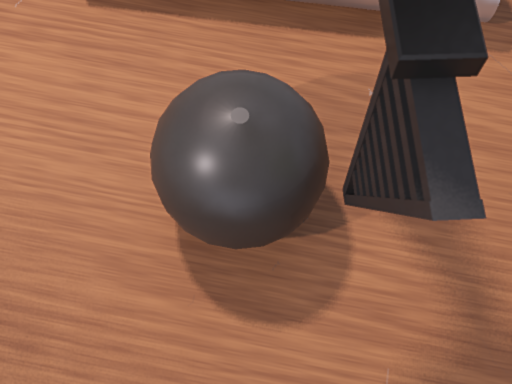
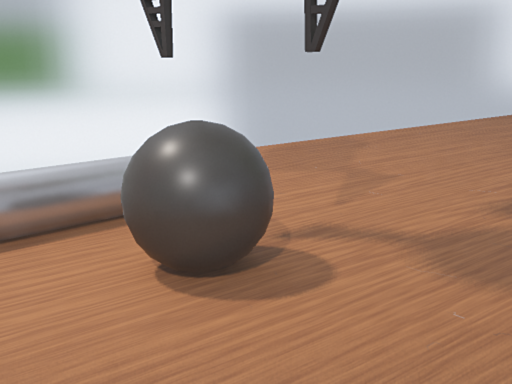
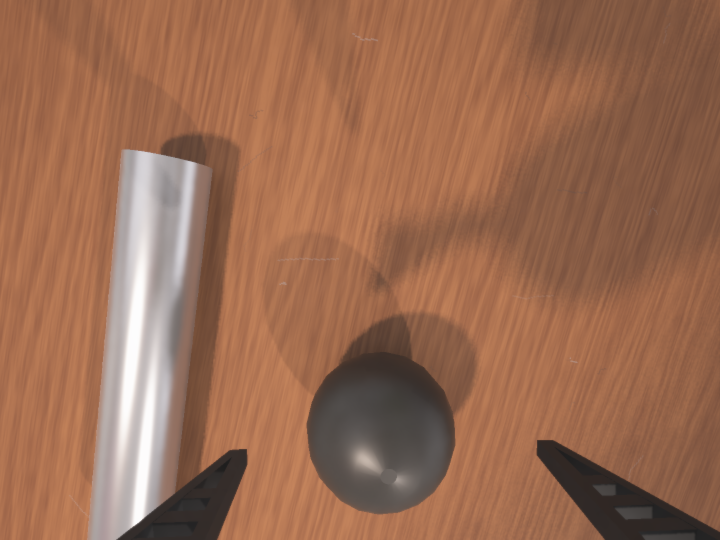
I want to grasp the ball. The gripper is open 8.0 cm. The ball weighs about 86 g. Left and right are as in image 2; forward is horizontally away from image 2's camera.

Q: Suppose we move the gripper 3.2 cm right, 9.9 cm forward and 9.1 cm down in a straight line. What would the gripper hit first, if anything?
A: The solid steel rod
